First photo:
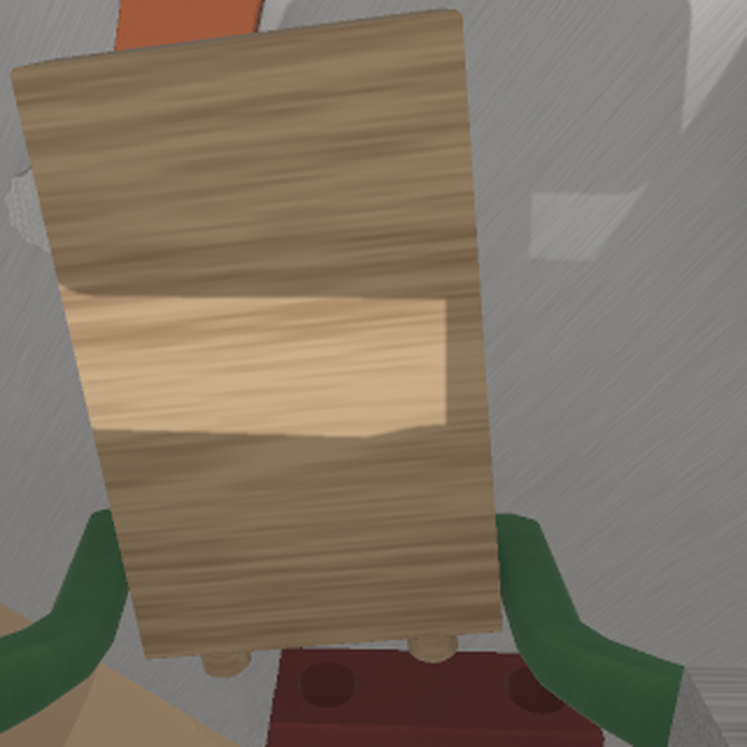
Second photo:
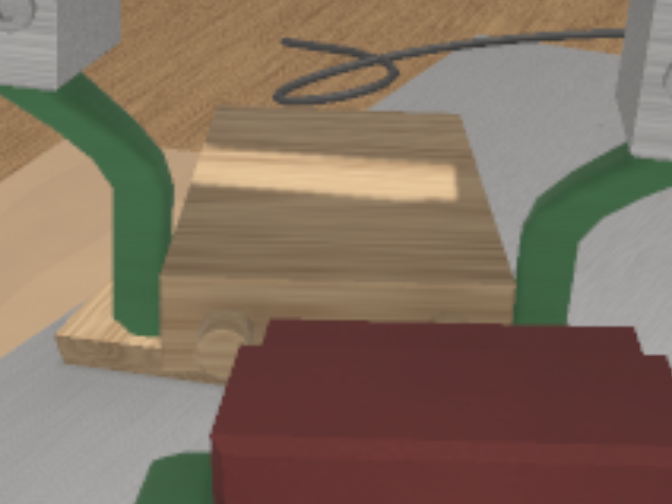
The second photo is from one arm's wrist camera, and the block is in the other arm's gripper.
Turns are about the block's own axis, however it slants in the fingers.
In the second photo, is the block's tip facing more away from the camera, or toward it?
Toward
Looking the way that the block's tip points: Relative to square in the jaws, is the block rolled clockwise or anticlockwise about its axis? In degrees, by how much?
Clockwise, 2.0°
